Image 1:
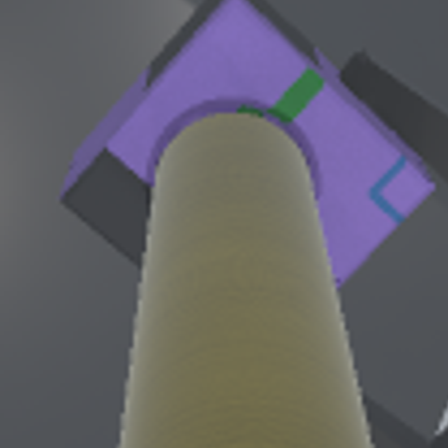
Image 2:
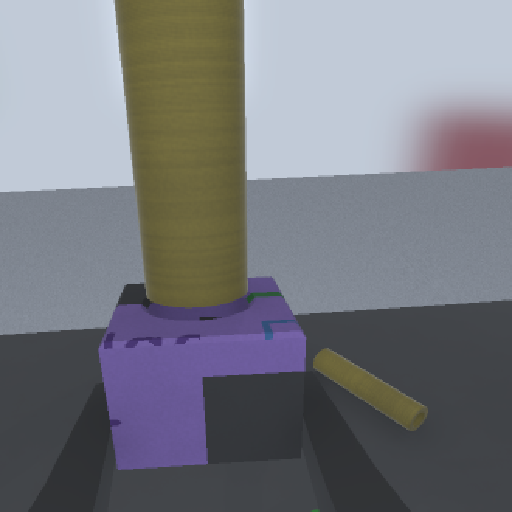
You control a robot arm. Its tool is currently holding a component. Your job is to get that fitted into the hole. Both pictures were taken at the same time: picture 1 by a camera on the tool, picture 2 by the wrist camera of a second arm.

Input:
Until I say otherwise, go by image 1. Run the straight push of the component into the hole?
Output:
Yes. It's lined up and straight, so guide it straight in.
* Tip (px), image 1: (232, 191)
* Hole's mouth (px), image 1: (233, 186)
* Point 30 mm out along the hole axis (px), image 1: (235, 239)
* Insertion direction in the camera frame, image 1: [-0.05, -0.45, 0.89]
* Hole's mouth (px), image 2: (198, 300)
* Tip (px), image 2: (197, 290)
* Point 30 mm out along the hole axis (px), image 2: (191, 185)
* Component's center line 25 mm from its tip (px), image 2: (191, 195)
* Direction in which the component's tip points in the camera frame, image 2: [0.04, 0.89, 0.45]
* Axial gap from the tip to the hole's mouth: 3 mm
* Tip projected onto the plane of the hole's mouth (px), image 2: (197, 300)
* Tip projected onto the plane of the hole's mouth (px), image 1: (232, 187)
